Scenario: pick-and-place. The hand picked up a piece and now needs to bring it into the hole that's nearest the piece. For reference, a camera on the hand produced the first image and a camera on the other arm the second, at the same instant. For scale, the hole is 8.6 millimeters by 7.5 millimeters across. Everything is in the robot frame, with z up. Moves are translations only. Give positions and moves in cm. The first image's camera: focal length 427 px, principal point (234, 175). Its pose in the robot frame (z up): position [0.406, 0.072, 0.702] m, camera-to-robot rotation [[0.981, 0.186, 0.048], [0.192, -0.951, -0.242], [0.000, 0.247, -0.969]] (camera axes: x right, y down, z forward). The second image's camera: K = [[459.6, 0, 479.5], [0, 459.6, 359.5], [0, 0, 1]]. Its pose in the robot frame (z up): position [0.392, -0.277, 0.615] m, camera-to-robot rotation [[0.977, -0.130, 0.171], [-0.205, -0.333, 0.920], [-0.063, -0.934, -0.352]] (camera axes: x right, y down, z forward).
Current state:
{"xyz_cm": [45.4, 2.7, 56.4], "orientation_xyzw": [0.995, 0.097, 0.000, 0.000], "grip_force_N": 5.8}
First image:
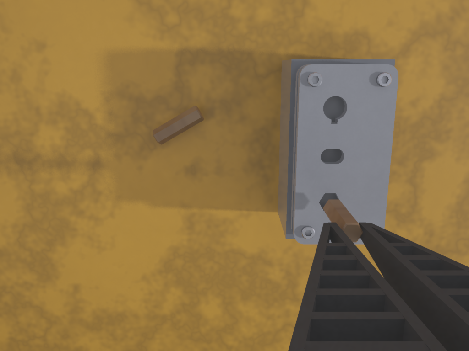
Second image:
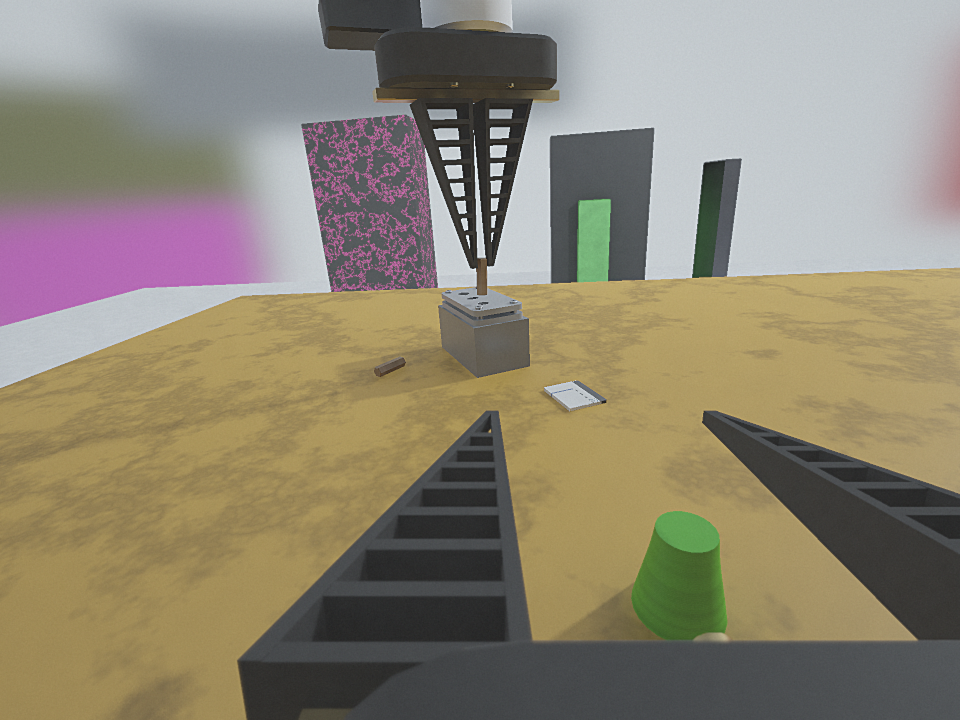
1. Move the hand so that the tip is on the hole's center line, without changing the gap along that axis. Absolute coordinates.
[45.4, 2.7, 56.4]
